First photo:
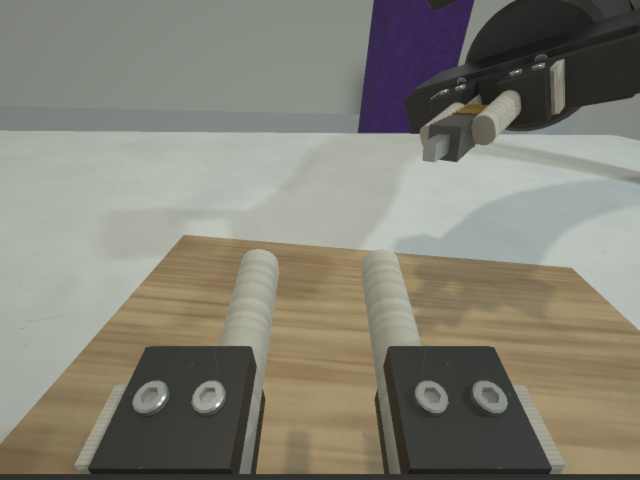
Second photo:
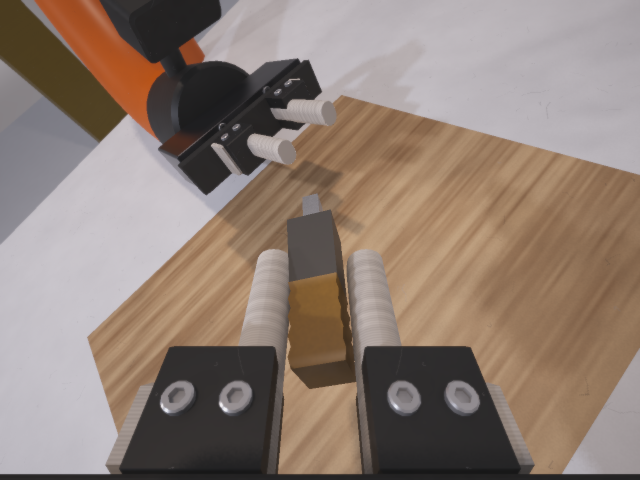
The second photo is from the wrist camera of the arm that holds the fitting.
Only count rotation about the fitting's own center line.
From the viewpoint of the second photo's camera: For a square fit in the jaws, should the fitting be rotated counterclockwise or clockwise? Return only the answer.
Clockwise
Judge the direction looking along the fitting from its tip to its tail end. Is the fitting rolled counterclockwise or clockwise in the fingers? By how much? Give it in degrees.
14.5° clockwise
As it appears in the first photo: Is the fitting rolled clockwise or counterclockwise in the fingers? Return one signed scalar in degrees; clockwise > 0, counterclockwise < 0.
+14.5
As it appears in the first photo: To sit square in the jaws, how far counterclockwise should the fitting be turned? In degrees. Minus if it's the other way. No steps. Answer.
+14.5
